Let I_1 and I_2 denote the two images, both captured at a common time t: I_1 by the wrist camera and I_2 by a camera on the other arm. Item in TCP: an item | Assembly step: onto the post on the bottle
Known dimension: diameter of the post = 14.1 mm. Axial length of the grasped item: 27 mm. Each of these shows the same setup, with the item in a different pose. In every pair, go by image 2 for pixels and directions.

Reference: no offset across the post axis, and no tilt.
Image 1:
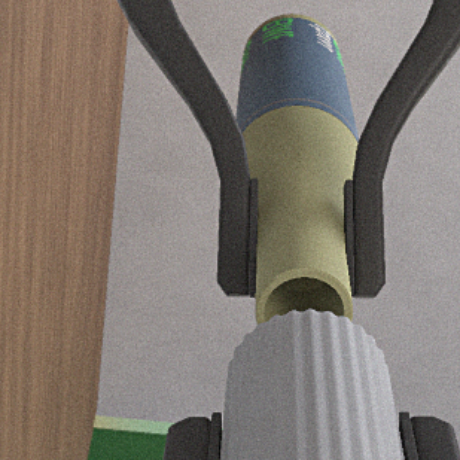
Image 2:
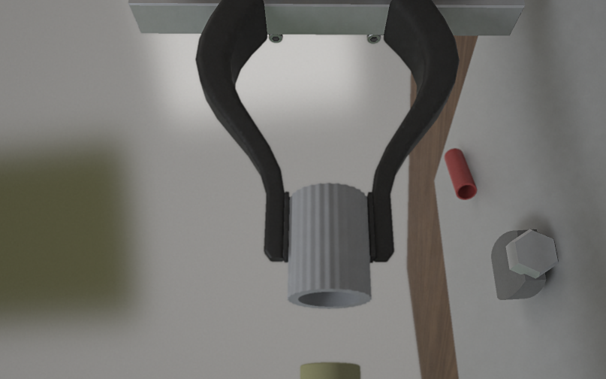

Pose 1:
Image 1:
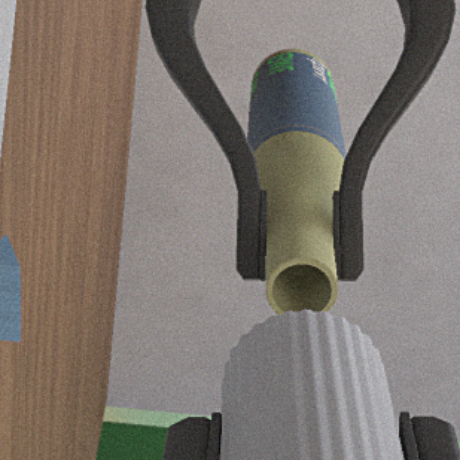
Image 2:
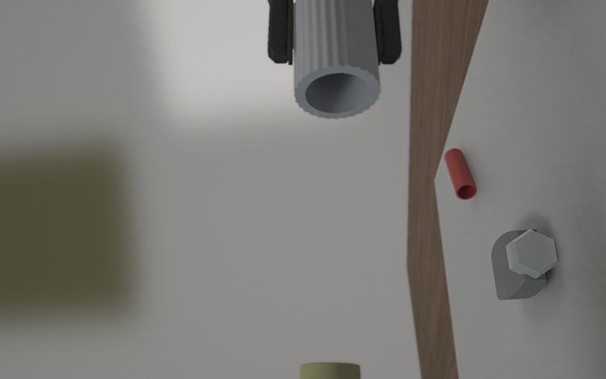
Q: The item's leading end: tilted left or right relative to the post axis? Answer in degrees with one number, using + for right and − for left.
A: 2
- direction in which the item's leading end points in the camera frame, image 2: [0.02, 0.92, -0.40]
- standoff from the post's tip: 59.9 mm

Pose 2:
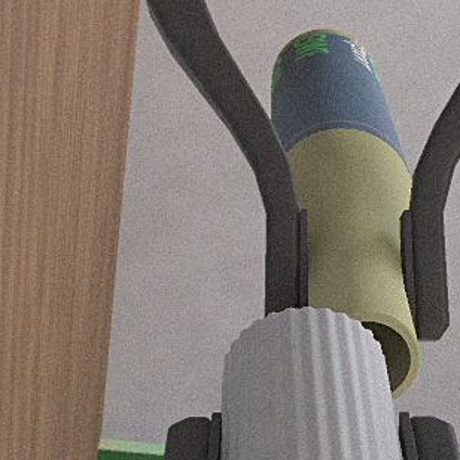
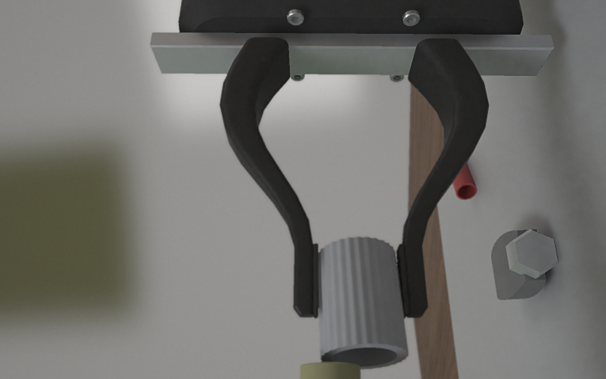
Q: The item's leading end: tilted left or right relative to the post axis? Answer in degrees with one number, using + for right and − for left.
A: 2
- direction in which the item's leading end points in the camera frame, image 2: [0.02, 0.84, -0.54]
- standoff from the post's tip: 1.8 mm
